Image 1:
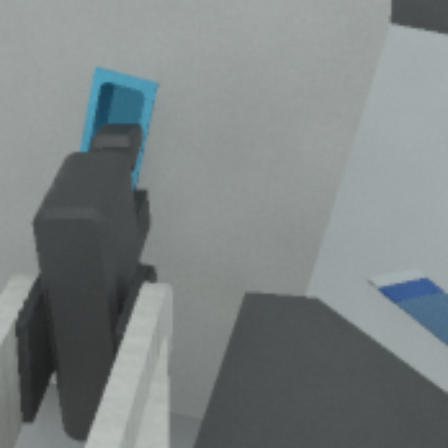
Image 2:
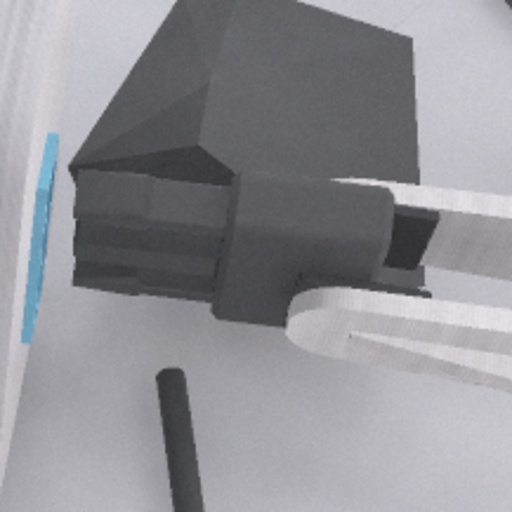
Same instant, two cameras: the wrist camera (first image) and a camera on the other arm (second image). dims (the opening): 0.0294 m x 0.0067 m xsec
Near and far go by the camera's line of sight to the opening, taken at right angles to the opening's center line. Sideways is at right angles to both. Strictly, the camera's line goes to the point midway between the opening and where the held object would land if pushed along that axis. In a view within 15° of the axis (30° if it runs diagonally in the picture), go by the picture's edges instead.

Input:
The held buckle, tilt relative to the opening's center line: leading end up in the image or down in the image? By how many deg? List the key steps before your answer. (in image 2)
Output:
Leading end at [75, 230]
30 mm back along its center line: [306, 257]
If it were straight, that would be at [304, 266]
The difference has a component of 8.3 px up in the image
At about 7.75 px/mm, that's 8.3 / 7.75 = 1.1 mm
Its rear end leans asin(1.1 / 30) = 2° that way, so its leading end points down in the image
Answer: Down, 2°
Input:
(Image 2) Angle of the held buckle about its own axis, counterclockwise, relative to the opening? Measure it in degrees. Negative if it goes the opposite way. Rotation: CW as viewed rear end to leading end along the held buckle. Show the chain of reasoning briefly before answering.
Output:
Across its leading end, its midline runs from [72, 250] to [78, 209]
Matched to the opening, that would run from [72, 247] to [78, 213]
So it's rolled about 17° counterclockwise
Answer: 17
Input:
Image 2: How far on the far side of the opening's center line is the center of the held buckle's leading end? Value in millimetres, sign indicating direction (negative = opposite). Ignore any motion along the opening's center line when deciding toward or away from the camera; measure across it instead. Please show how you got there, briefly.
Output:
Image 2: leading end at [75, 230], opening at [44, 243]
Image 1: leading end at [130, 205], opening at [106, 176]
Let g be the gap along the axis, d the offset away from image 2's camera, and s the offset downward in image 2
s ≈ -2.3 mm
In image 2 it looks 3.7 mm out along the axis: 1.0 g + 0.04 d = 3.7
In image 1 it looks 5.0 mm across the axis (right is positive): 0.78 d - 0.63 s = 5.0
Solving: g = 3.5 mm, d = 4.6 mm
Answer: 4.6
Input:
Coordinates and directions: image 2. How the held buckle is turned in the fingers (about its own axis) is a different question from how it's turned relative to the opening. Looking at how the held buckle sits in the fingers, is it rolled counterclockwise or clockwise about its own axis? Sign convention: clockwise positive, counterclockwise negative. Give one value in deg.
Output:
-5
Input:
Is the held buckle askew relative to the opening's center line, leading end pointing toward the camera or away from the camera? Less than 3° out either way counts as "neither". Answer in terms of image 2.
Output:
neither
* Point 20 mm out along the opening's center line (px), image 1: [79, 236]
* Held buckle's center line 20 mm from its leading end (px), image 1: [108, 265]
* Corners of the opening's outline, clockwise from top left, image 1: [101, 80], [146, 92], [110, 264], [68, 253]
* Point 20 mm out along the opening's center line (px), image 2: [199, 267]
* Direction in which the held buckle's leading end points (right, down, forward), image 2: [-0.99, -0.13, 0.11]
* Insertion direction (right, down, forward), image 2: [-0.98, -0.16, 0.08]
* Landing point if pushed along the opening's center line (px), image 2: [49, 226]
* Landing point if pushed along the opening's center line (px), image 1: [133, 195]
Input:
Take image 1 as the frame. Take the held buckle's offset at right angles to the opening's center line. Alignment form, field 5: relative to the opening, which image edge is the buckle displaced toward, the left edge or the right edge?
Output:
Right edge
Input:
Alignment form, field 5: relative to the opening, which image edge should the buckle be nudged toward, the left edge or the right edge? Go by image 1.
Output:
Left edge
